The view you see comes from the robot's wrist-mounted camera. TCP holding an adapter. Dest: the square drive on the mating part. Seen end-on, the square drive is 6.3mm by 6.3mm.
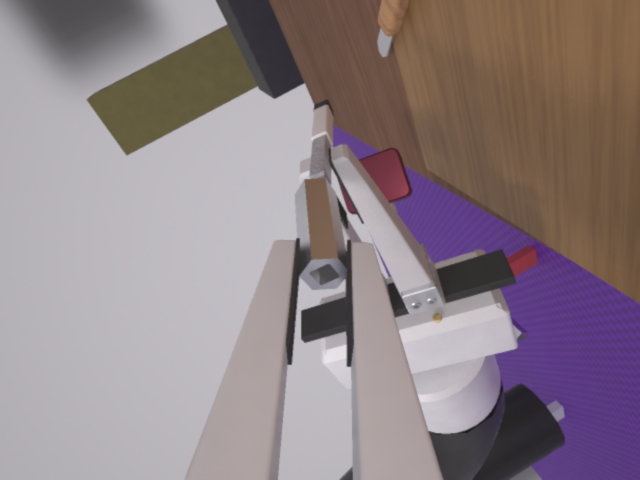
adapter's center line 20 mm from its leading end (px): [319, 230]
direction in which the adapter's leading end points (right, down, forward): [-0.08, -0.68, 0.73]
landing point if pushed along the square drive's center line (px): [315, 183]
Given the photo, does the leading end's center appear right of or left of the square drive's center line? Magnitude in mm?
1.5 mm left
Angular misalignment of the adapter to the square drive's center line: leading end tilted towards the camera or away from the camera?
towards
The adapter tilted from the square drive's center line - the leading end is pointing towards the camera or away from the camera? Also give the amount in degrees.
4° towards
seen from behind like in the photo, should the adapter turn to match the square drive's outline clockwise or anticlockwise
clockwise
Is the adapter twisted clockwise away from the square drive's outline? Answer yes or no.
No
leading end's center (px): [315, 192]
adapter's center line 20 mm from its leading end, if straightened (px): [313, 226]
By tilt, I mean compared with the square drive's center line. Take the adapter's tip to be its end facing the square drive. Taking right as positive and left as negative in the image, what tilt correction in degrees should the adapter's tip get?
6°
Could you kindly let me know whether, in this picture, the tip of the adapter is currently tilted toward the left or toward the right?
The tip is tilted toward the left.
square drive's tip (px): [320, 182]
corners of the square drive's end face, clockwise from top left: [310, 178], [323, 173], [329, 185], [316, 190]
